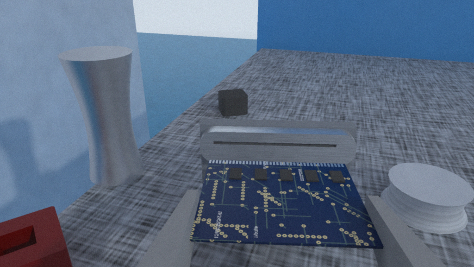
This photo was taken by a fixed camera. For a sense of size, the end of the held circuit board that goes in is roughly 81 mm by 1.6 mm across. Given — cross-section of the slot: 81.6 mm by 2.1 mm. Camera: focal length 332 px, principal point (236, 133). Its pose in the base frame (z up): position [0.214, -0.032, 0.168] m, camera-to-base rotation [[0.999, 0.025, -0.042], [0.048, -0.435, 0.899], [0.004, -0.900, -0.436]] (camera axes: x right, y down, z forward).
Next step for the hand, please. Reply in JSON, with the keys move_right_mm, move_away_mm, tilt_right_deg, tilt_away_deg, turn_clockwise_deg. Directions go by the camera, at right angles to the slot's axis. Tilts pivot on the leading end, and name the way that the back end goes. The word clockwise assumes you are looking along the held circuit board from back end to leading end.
{"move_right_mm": 0.2, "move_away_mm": 0.2, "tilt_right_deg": 0, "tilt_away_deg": 0, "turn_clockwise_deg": 0}
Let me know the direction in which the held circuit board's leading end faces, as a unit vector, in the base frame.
[0.00, 1.00, 0.00]
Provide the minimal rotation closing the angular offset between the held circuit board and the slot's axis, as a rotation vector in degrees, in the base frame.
[0, 0, 0]
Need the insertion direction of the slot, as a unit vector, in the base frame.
[0.00, 1.00, 0.00]
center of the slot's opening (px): (274, 144)
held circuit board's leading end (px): (276, 162)
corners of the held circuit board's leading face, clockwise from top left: (212, 159), (341, 163), (341, 165), (212, 162)
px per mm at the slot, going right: 1.5
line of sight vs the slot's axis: 28°
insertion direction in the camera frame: [0.05, -0.44, 0.90]
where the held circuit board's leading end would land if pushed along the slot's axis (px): (274, 144)
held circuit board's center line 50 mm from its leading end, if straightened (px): (282, 218)
